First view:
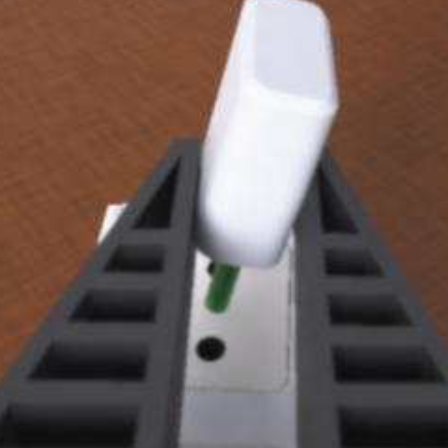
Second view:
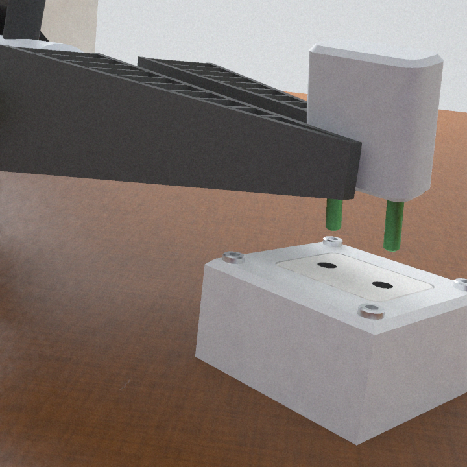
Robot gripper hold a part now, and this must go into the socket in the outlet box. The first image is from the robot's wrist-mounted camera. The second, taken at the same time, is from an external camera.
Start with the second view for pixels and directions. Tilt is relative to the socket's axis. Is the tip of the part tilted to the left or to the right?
The tip is tilted to the right.
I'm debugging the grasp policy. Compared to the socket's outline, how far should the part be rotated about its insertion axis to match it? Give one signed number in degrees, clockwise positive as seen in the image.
2°
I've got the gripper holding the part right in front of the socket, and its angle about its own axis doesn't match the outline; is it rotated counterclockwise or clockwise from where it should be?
It's rotated 2° counterclockwise from where it should be.
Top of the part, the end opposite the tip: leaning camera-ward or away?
Camera-ward
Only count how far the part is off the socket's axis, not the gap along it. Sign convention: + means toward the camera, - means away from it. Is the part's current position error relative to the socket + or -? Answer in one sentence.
The error is +.
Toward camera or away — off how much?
0.7 mm toward the camera.
